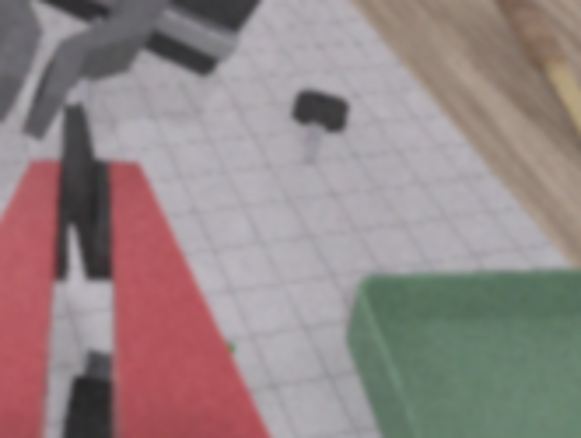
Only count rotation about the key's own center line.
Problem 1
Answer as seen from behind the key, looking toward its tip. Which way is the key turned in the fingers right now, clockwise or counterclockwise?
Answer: Counterclockwise

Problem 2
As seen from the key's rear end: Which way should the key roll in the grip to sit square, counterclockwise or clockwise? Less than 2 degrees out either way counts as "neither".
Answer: Clockwise
